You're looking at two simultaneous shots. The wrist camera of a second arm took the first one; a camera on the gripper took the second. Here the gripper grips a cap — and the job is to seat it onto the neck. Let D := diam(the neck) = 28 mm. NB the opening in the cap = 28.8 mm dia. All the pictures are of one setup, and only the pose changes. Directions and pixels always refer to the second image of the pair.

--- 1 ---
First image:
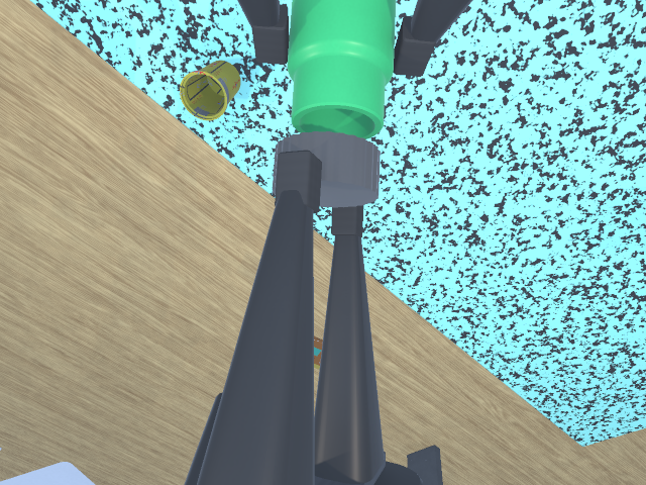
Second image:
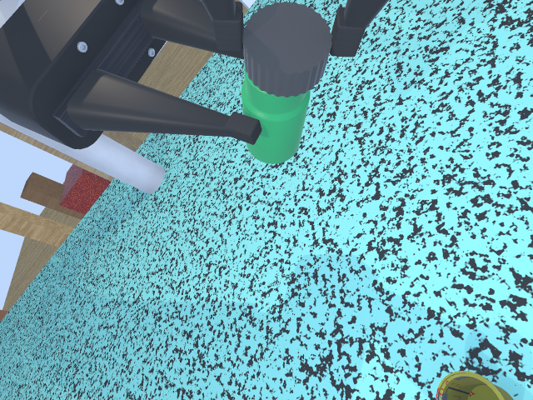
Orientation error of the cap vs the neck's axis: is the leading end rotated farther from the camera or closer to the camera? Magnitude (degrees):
Closer, 0.1°
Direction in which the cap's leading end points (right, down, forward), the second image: [-0.02, 0.30, 0.95]

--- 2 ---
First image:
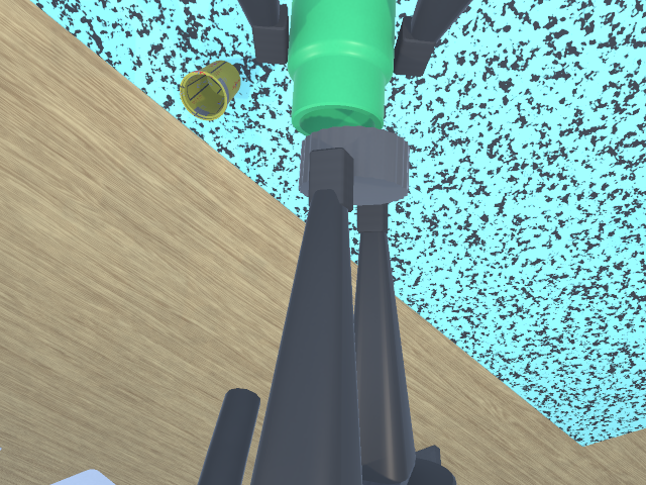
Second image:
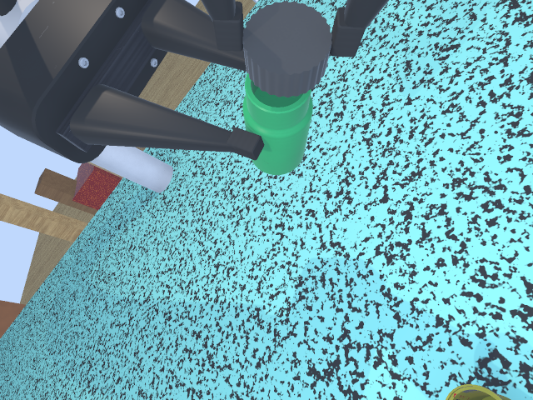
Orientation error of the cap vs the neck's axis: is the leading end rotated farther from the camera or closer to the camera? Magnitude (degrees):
0.0°
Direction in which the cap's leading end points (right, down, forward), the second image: [0.02, 0.28, 0.96]

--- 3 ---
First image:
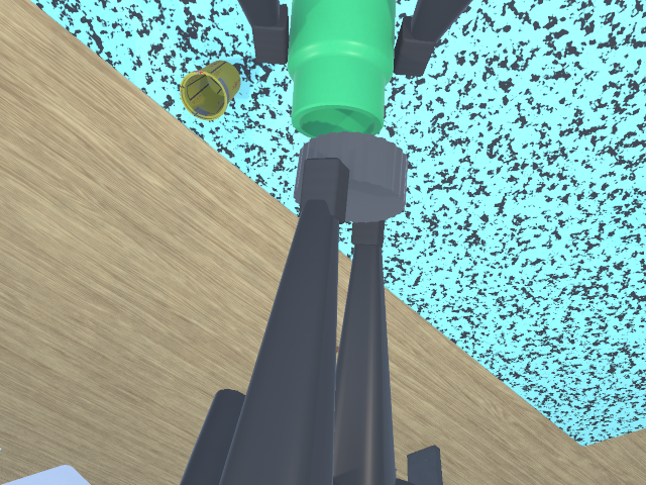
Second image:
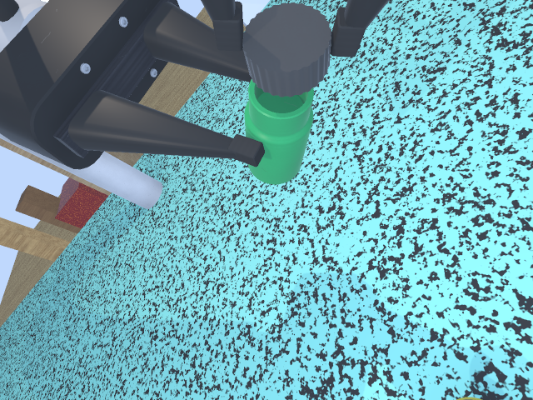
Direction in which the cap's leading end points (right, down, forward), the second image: [0.13, 0.34, 0.93]

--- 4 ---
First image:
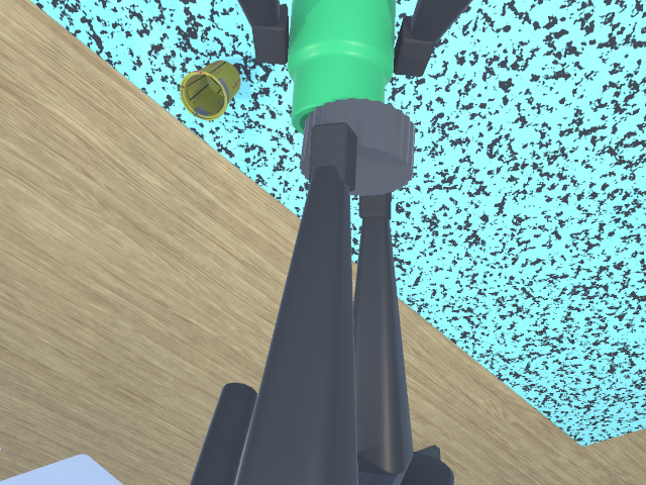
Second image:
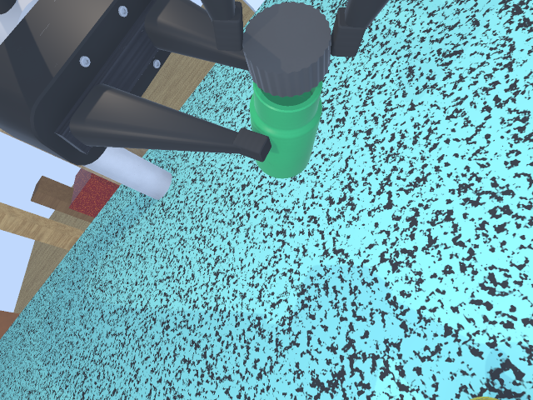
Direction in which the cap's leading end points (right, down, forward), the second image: [0.15, 0.31, 0.94]
